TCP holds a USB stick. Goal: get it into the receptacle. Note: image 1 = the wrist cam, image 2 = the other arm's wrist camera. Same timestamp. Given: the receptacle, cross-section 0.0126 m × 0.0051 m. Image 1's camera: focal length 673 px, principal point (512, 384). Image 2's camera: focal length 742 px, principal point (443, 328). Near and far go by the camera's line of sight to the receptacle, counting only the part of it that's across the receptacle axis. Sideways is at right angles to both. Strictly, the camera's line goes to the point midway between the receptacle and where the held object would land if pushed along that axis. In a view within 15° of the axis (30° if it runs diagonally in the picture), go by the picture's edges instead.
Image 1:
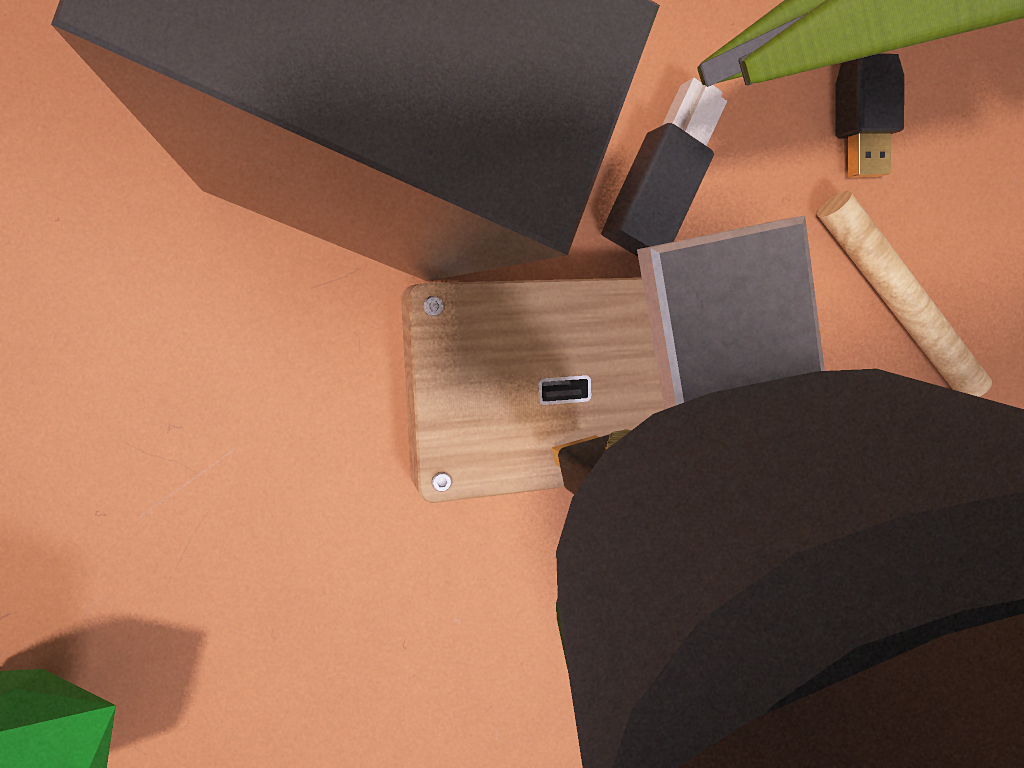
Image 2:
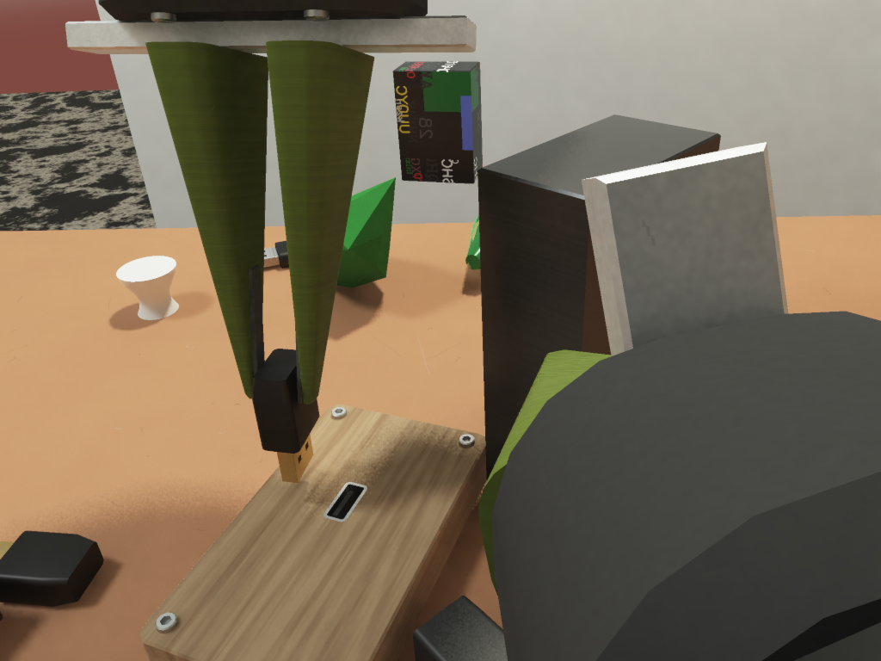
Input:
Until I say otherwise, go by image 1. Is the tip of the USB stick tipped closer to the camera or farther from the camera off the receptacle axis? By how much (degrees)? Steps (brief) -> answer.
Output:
Tip at (575, 449)
10 mm back along its center line: (591, 458)
If it were straight, that would be at (591, 458)
The difference has a component of 0.7 px closer to the camera
At about 3.87 px/mm, that's 0.7 / 3.87 = 0.2 mm
Its tail end leans asin(0.2 / 10) = 1° that way, so its tip points farther from the camera
So: Farther, 1 degree

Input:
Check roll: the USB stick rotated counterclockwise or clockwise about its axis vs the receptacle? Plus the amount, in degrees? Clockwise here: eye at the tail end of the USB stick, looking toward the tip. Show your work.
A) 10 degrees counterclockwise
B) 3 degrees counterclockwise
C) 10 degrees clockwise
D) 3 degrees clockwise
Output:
Across its tip, its midline runs from (573, 440) to (577, 458)
Matched to the receptacle, that would run from (575, 440) to (575, 458)
So it's rolled about 10° counterclockwise
So: A

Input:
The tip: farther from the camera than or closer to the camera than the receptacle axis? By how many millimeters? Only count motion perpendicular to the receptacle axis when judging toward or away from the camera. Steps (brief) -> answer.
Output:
Image 1: tip at (575, 449), receptacle at (565, 390)
Image 2: tip at (298, 467), receptacle at (345, 501)
Let g be the gap along the axis, d the offset away from image 1's camera, and s the offset downward in image 1
s ≈ 12.7 mm
In image 1 it looks 7.0 mm out along the axis: 0.39 g + 0.92 d - 0.09 s = 7.0
In image 2 it looks 11.2 mm out along the axis: 0.73 g - 0.33 d + 0.6 s = 11.2
Solving: g = 7.5 mm, d = 5.7 mm
So: Farther, 5.7 mm
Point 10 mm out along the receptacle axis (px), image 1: (580, 395)
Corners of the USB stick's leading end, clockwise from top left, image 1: (551, 447), (595, 434), (599, 451), (554, 464)
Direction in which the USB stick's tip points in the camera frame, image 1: [-0.27, -0.11, 0.96]
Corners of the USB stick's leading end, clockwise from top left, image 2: (298, 452), (313, 454), (298, 483), (282, 481)
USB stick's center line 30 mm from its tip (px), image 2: (281, 375)
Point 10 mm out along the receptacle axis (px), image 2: (341, 473)
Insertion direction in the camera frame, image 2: [0.05, 0.85, 0.52]
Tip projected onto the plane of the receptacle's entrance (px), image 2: (302, 488)
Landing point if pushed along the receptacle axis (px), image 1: (564, 443)

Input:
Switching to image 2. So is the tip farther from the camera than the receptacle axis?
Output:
Yes

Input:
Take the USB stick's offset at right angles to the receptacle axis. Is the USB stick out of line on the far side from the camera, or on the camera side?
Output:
On the far side from the camera, 8.8 mm.

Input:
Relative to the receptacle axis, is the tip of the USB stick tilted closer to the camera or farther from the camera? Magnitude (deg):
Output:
Closer, 1 degree
